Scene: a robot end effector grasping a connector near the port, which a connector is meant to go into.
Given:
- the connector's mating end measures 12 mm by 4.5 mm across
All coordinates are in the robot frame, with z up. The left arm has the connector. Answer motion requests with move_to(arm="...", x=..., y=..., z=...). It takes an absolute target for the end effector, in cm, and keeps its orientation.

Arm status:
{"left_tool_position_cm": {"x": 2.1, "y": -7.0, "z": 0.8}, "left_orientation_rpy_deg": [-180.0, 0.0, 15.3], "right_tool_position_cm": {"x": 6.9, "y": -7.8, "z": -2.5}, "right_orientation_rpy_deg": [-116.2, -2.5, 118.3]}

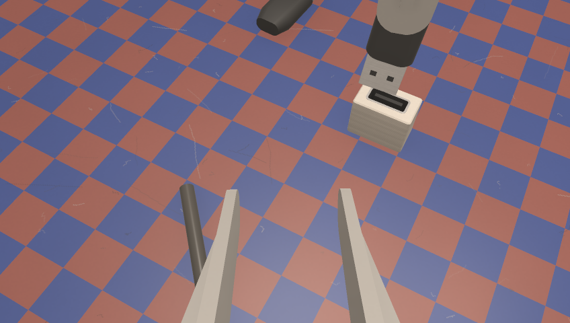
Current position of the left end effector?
{"x": 2.1, "y": -7.0, "z": 0.8}

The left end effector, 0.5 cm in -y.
move_to(arm="left", x=2.1, y=-7.5, z=0.8)

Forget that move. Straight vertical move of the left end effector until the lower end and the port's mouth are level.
move_to(arm="left", x=2.1, y=-7.0, z=-0.3)
